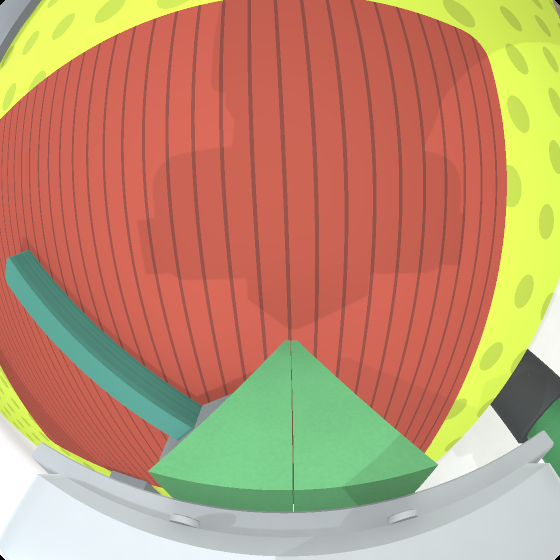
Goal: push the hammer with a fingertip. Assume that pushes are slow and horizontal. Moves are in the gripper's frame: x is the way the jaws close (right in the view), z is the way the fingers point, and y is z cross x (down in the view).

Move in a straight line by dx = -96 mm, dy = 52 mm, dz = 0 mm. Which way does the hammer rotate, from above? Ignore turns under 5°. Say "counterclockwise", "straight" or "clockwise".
counterclockwise

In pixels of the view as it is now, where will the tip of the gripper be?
[130, 413]

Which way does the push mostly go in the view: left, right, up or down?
left

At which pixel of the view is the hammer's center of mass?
[191, 431]
